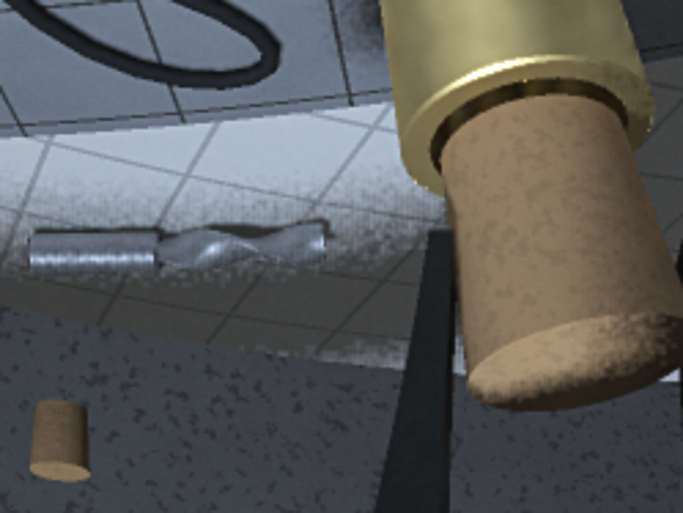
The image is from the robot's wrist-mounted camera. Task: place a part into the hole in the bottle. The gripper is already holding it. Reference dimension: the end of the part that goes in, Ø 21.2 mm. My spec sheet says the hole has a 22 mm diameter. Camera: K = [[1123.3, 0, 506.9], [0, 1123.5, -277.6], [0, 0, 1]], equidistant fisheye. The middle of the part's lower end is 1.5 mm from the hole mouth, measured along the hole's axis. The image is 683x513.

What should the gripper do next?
It's lined up and straight, so slide it straight in.
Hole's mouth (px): (529, 140)
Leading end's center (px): (533, 151)
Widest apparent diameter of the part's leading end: 185 px
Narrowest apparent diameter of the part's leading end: 99 px
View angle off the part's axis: 57°
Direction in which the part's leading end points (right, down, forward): [-0.17, -0.55, 0.82]
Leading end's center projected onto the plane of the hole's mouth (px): (530, 140)
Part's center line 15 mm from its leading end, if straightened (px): (561, 269)
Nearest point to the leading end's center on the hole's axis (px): (532, 151)
